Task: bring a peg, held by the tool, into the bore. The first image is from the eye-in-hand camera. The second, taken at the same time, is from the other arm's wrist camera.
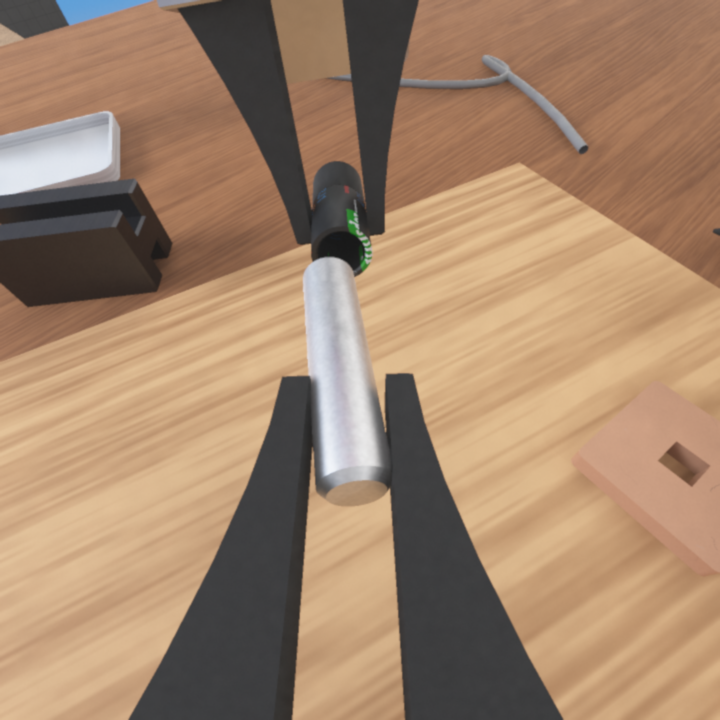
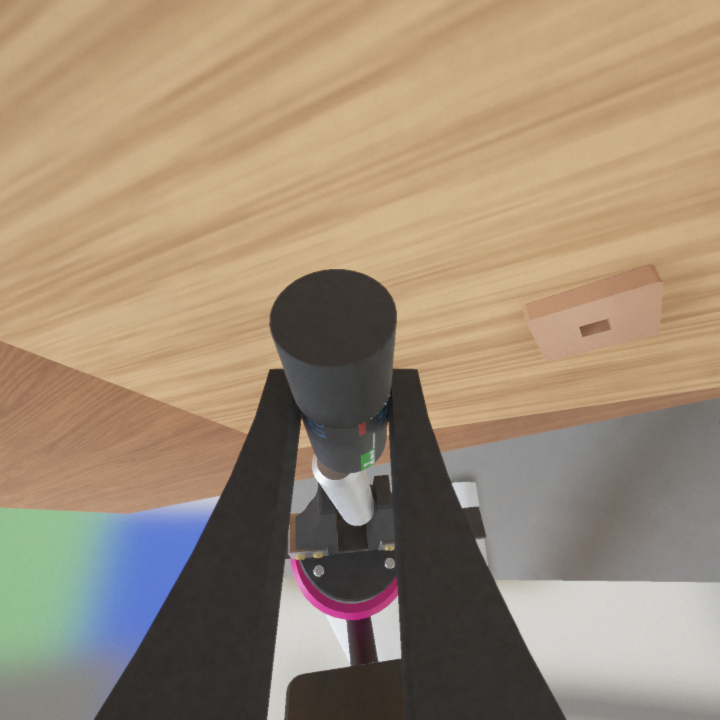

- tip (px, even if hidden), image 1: [328, 275]
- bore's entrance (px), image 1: [341, 254]
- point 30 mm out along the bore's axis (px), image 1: [346, 328]
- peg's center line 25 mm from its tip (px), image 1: [337, 345]
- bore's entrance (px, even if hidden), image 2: [348, 435]
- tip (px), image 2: [336, 460]
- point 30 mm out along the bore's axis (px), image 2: [353, 474]
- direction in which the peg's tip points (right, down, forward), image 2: [-0.09, -0.52, -0.85]
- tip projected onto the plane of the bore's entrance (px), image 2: [332, 443]
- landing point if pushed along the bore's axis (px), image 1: [327, 250]
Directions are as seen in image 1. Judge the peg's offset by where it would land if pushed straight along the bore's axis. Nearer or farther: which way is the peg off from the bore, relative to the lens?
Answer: Nearer
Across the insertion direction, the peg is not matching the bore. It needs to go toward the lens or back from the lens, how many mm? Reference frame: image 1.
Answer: Back from the lens, 1 mm.
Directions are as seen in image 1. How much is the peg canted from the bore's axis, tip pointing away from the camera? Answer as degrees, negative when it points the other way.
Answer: 0
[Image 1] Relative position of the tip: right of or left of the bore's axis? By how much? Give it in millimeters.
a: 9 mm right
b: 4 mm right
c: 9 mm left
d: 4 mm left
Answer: d
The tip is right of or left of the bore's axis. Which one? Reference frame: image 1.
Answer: left
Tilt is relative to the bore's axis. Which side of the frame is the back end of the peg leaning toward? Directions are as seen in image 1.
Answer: Right
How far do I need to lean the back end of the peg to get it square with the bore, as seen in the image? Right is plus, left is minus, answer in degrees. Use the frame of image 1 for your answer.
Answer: -4°
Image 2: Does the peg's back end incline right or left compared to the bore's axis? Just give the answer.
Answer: right
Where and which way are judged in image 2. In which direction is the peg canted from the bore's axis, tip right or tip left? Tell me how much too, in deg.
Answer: 4° left
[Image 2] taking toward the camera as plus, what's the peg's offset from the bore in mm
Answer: +1 mm
